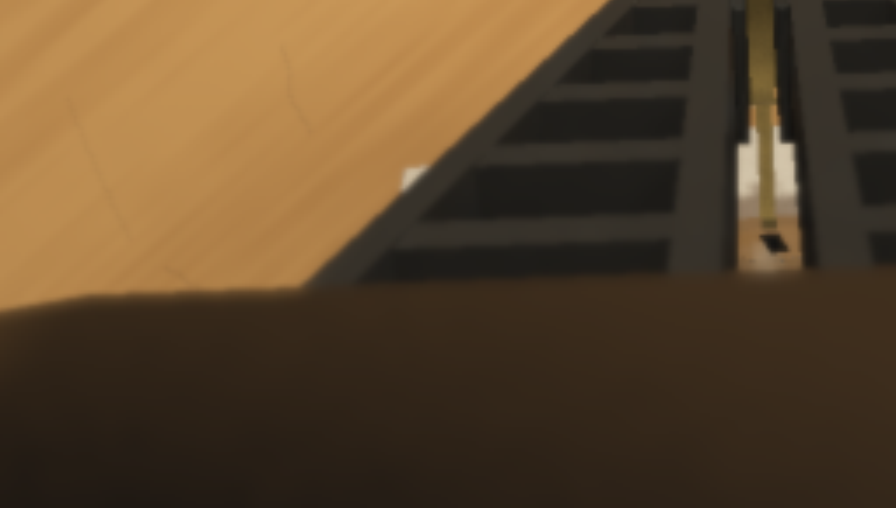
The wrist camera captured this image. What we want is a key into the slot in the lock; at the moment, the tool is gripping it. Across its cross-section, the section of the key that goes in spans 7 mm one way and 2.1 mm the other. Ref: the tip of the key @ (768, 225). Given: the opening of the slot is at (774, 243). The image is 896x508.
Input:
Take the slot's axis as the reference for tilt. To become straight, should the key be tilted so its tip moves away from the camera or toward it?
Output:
It should be tilted so its tip moves toward the camera.
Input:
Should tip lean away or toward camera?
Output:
toward
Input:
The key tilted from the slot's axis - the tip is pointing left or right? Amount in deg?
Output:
left, 1°
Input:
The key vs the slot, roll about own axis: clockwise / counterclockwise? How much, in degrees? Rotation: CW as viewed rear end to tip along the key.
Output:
Hard to tell from this view: somewhere between 26° clockwise and 6° counterclockwise. A closer look or another angle would help.
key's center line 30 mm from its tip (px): (760, 18)
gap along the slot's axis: 2 mm
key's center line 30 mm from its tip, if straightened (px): (754, 7)
